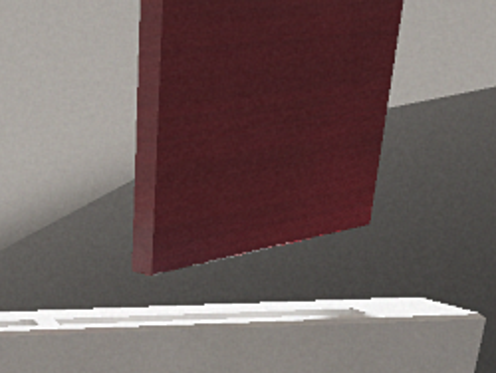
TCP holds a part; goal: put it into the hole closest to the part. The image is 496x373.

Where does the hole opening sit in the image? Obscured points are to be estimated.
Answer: (209, 316)

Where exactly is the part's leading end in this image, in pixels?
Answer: (258, 246)

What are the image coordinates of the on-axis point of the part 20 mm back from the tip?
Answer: (269, 126)

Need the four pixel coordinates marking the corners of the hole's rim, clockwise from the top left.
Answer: (52, 318), (352, 307), (370, 313), (59, 325)

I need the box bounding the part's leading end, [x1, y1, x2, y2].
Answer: [131, 222, 369, 276]

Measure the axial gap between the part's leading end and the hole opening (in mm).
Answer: 11.8 mm

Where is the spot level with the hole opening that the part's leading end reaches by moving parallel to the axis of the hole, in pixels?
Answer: (250, 313)

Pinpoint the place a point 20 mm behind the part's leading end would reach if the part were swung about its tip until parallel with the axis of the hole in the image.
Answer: (272, 125)

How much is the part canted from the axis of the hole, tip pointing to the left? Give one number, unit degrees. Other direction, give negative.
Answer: -1

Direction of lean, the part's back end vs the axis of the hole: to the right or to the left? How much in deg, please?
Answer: Left, 1°

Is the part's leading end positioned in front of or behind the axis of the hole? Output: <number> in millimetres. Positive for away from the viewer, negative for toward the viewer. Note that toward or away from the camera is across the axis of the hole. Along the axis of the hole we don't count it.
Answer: 4.3

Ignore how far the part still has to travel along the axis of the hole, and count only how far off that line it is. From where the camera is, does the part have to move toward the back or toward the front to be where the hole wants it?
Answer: front

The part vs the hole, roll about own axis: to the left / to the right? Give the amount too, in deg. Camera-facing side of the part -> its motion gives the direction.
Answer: Right, 27°

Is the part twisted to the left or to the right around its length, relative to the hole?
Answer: Right

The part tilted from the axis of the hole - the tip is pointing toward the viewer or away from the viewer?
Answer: Away

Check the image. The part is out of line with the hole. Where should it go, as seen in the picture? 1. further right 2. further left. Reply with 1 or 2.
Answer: 2

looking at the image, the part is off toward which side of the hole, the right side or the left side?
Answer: the right side

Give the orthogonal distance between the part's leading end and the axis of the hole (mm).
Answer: 8.3 mm
